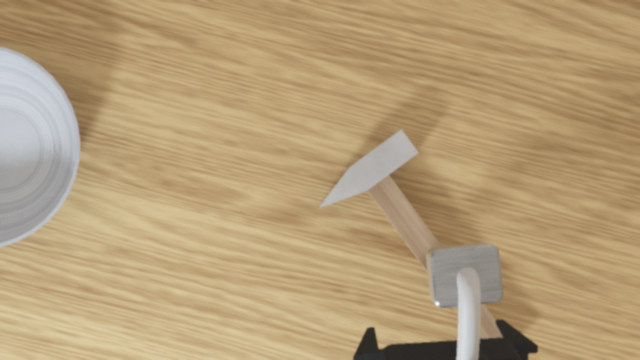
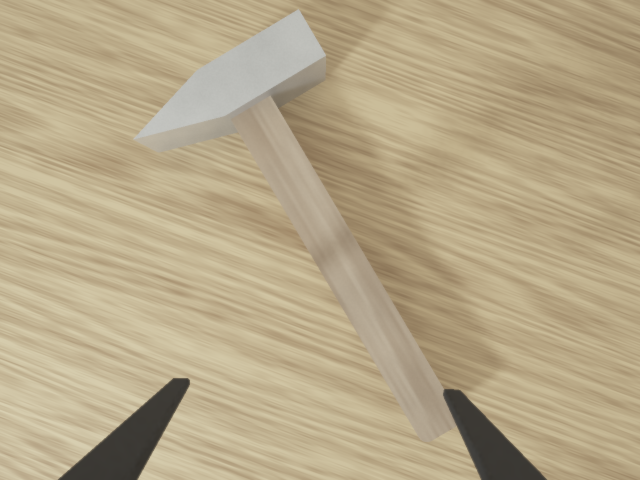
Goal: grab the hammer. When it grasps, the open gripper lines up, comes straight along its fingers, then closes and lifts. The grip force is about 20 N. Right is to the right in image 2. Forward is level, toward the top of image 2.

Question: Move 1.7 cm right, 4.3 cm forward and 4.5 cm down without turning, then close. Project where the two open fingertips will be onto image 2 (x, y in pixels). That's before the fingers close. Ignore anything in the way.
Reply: (253, 266) and (445, 273)

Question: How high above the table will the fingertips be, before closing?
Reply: 0.7 cm

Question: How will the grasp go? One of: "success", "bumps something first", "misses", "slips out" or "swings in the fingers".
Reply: swings in the fingers

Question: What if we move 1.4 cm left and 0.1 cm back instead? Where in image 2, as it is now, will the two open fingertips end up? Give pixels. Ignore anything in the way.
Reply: (155, 385) and (408, 395)

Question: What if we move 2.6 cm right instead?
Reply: (254, 382) and (508, 392)

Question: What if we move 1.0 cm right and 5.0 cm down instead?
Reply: (242, 344) and (429, 351)

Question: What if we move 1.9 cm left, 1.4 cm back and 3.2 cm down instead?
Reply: (176, 384) and (382, 392)

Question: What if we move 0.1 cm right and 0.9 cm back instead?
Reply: (192, 404) and (445, 414)

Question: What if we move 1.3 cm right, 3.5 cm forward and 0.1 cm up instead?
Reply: (221, 296) and (478, 306)

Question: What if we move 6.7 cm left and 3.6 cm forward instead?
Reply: (25, 293) and (277, 303)
